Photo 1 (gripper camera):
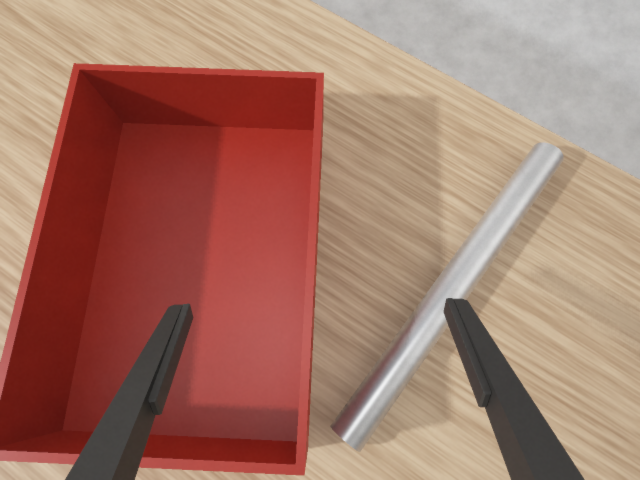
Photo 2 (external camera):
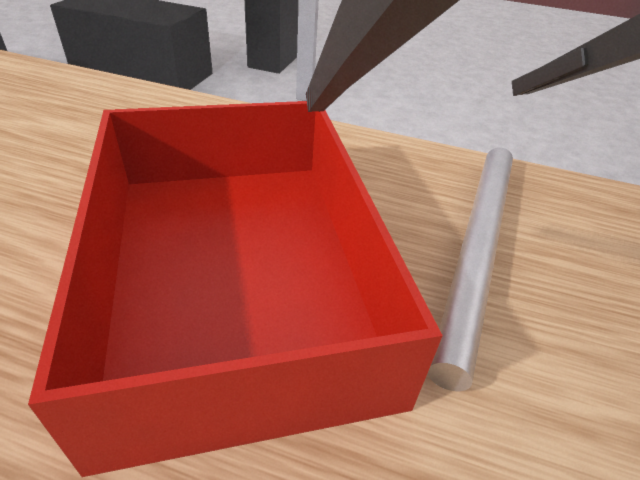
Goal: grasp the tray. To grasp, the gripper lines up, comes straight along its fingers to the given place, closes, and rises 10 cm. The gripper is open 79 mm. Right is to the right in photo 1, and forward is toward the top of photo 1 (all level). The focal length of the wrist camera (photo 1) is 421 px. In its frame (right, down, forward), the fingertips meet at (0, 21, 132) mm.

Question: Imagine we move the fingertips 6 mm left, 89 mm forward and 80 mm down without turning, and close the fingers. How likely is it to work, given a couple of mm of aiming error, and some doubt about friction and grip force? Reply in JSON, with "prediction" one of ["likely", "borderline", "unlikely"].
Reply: {"prediction": "likely"}

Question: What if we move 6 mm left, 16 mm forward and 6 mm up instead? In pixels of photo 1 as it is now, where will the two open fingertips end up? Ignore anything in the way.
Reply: (171, 255) and (426, 250)

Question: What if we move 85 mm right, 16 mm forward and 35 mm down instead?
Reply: (432, 280) and (627, 276)

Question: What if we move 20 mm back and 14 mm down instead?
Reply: (199, 376) and (436, 370)
